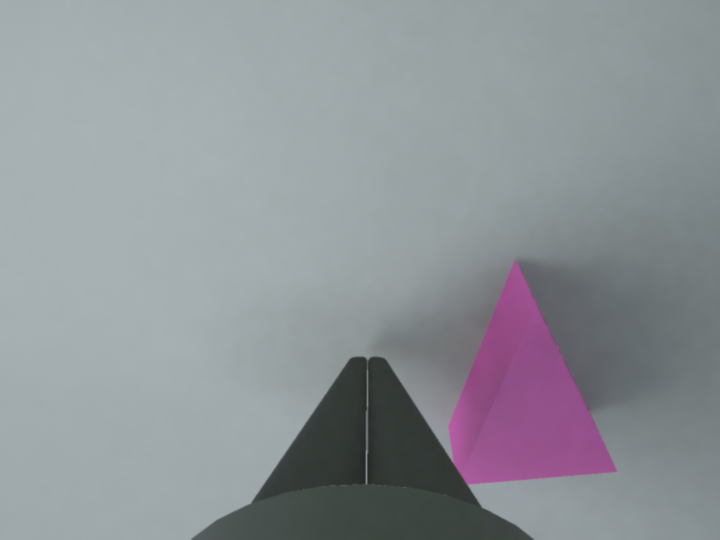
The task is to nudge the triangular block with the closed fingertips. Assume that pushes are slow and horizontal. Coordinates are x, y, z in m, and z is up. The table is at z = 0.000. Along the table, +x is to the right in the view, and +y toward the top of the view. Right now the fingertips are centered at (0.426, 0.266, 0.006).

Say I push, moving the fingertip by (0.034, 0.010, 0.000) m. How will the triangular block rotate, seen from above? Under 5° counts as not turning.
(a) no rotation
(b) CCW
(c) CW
c

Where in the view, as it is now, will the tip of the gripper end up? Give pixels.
(525, 329)
